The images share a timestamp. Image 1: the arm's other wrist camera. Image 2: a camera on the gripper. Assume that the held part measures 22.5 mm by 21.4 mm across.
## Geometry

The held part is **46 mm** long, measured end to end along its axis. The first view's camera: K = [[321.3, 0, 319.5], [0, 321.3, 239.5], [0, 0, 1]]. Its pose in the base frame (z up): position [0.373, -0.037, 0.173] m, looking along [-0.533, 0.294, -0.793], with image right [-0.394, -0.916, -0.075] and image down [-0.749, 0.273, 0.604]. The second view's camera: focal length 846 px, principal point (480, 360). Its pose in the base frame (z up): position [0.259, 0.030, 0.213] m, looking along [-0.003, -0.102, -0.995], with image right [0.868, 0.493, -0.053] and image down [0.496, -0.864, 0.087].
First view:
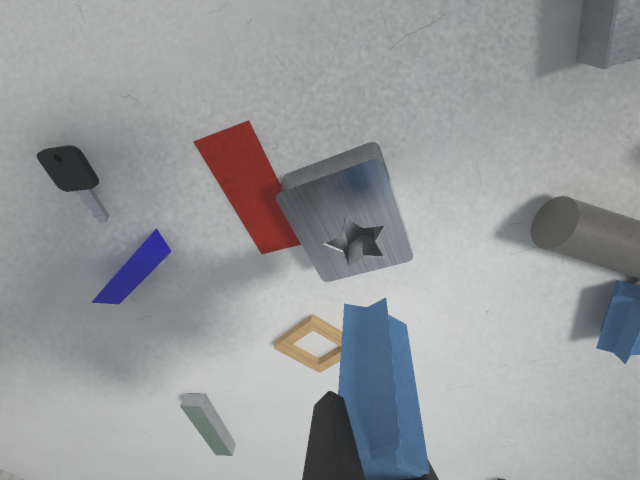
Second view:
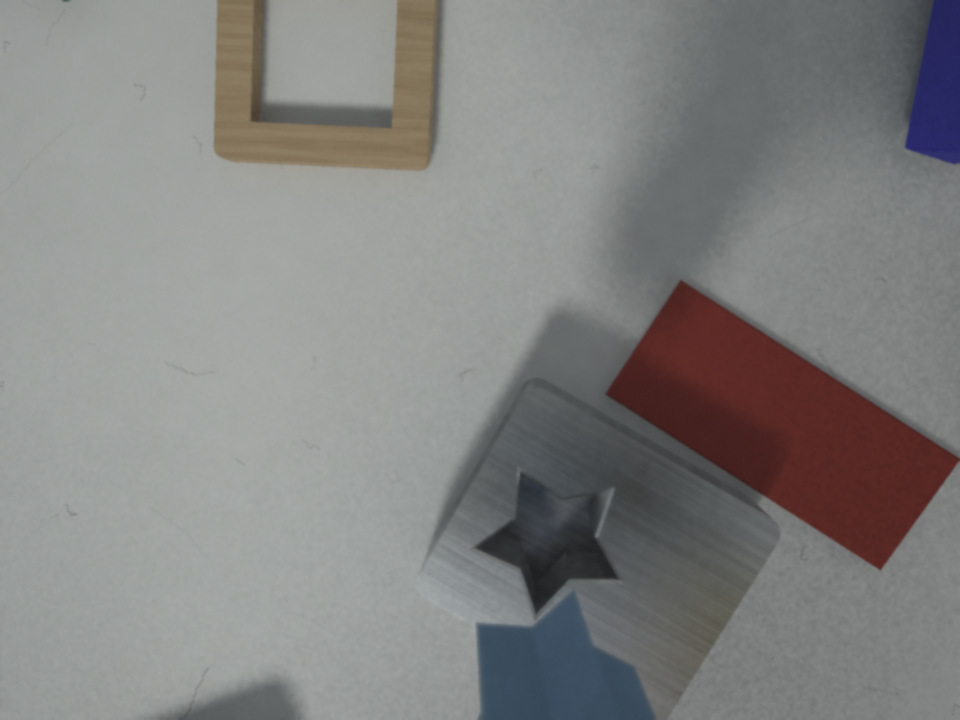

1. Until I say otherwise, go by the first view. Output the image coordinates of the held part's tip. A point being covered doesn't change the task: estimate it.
(371, 318)
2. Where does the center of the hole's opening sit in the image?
(357, 243)
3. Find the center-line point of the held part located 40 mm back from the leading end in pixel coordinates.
(375, 442)
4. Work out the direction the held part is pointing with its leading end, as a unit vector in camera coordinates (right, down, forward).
[0.11, -0.53, 0.84]
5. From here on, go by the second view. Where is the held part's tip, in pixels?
(546, 664)
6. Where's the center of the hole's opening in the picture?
(552, 542)
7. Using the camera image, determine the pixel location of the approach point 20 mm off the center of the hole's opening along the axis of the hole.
(556, 578)
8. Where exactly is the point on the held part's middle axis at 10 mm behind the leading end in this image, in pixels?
(554, 704)
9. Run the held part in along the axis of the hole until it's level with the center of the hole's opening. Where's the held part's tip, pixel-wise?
(540, 560)
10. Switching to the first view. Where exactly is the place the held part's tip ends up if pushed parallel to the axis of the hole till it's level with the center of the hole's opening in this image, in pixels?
(366, 240)
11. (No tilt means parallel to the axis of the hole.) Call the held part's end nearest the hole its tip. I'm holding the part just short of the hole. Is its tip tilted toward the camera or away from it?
Away from the camera.
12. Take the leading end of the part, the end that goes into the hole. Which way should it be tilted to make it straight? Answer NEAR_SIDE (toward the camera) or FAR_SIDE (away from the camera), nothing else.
NEAR_SIDE
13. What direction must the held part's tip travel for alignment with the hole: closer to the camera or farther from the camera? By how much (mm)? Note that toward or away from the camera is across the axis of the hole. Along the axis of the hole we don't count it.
farther, 1.2 mm
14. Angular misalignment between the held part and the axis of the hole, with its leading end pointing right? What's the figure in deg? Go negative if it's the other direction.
1
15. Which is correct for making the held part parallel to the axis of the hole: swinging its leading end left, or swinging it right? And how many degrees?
left, 1°
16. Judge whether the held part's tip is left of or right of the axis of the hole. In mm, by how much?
right, 4.1 mm
